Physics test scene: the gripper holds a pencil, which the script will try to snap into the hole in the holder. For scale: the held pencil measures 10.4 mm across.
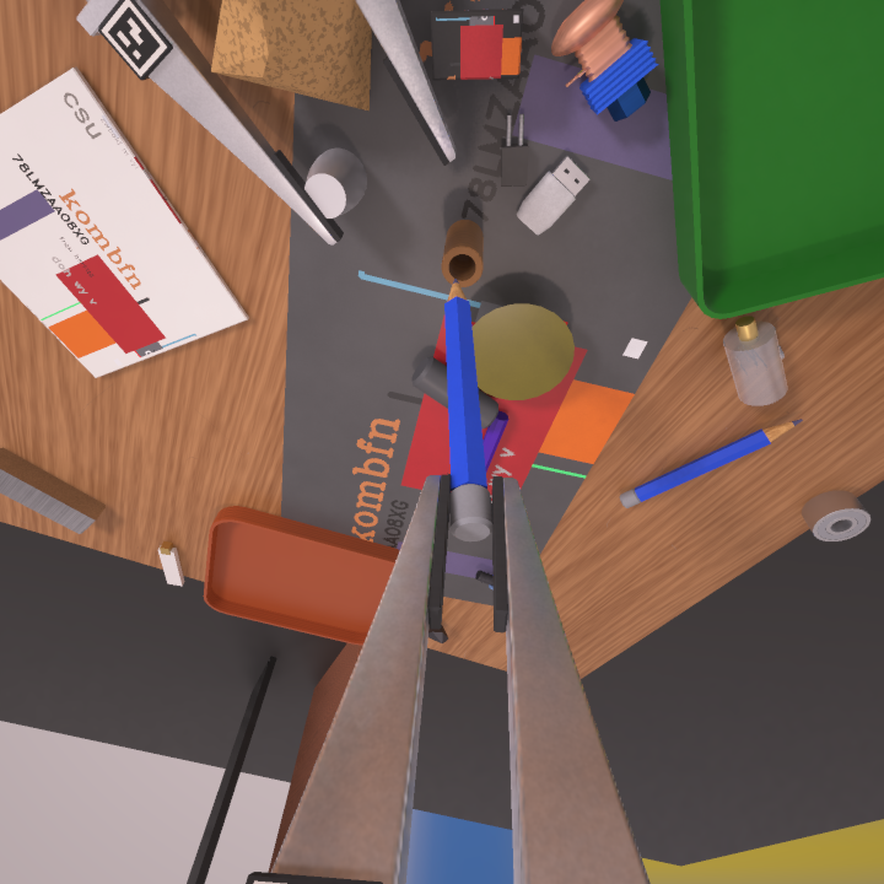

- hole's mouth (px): (462, 267)
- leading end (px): (455, 279)
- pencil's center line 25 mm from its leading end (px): (458, 317)
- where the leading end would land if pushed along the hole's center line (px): (458, 256)
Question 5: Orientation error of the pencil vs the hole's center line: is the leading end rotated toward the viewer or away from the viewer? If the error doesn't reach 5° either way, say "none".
toward
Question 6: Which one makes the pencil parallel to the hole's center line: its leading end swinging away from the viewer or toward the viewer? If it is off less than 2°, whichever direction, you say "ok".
away
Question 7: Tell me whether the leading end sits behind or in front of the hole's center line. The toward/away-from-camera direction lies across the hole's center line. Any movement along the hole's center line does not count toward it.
in front
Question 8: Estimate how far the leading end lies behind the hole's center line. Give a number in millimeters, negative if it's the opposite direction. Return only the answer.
-4
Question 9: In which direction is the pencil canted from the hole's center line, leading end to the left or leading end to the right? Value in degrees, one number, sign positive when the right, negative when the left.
-5
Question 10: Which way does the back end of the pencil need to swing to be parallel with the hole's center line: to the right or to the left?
left
